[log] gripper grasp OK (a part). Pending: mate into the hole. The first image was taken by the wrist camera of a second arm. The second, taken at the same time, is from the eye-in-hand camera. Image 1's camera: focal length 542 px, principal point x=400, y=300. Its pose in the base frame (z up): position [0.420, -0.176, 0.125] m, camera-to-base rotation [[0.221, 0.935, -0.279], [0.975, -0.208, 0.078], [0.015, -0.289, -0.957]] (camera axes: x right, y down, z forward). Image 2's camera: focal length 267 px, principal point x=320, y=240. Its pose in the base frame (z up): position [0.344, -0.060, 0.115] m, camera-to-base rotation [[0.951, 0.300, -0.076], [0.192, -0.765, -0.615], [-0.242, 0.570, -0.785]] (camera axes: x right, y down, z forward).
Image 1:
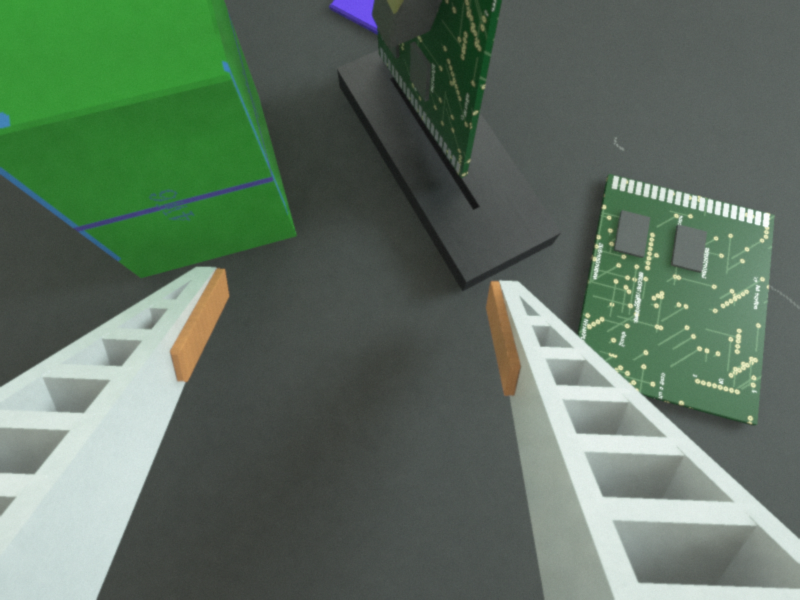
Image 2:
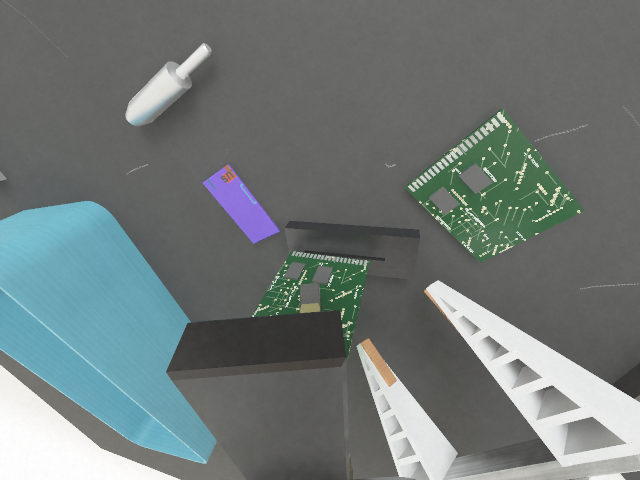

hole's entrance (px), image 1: x=433, y=140
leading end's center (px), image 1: x=420, y=112
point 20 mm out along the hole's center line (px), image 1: x=440, y=86
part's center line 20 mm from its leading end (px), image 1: x=423, y=51
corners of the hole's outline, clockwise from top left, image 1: x=389, y=78, x=396, y=75, x=480, y=206, x=473, y=210
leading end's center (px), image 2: x=329, y=256
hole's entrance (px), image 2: x=343, y=255
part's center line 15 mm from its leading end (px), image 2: x=320, y=276
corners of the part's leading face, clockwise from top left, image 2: x=292, y=250, x=369, y=260, x=369, y=263, x=292, y=253
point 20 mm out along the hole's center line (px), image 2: x=335, y=282
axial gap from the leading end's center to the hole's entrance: 2.4 mm
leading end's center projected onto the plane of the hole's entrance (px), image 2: x=330, y=253
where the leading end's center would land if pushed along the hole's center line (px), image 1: x=420, y=118

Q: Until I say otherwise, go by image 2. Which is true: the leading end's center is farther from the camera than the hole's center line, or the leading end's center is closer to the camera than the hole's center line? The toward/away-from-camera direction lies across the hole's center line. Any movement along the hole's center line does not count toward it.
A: farther

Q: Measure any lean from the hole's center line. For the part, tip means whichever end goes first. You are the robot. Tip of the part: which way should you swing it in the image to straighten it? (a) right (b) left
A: b

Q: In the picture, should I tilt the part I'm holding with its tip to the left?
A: Yes

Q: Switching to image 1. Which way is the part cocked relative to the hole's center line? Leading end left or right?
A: right

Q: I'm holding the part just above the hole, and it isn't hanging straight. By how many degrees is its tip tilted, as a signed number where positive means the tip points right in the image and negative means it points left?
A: 2°

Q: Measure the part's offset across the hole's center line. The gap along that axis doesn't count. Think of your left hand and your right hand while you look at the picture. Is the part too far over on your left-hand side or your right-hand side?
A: It's too far over on the left-hand side.
